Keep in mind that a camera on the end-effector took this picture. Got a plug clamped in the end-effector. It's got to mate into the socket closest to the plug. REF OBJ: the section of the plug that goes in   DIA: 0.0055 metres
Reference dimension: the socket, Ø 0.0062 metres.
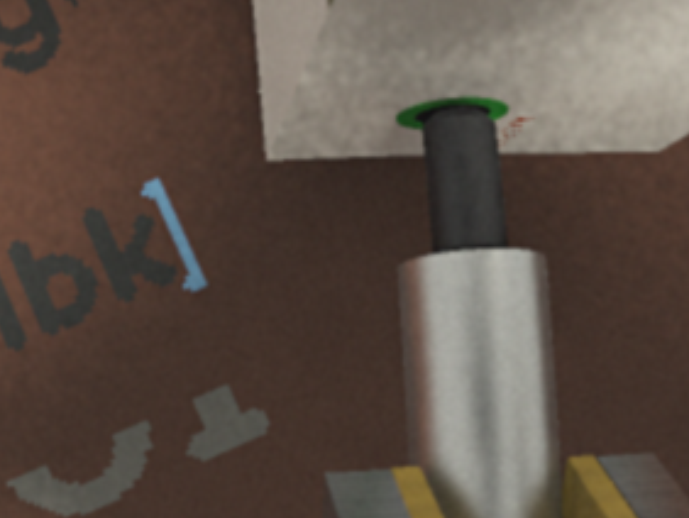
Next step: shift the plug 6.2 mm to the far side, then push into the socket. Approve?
Yes. It's already straight, so go ahead.
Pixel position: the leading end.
[457, 116]
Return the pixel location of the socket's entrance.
[452, 114]
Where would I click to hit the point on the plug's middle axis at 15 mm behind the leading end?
[475, 319]
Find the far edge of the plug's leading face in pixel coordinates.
[458, 123]
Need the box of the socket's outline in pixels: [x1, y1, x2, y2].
[414, 102, 490, 125]
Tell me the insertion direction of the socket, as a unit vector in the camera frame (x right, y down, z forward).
[-0.06, -1.00, 0.07]
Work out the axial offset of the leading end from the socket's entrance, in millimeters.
2.0 mm
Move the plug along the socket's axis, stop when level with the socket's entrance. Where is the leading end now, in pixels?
[454, 90]
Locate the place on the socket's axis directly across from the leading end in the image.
[455, 137]
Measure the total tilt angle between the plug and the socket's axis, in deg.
2 degrees
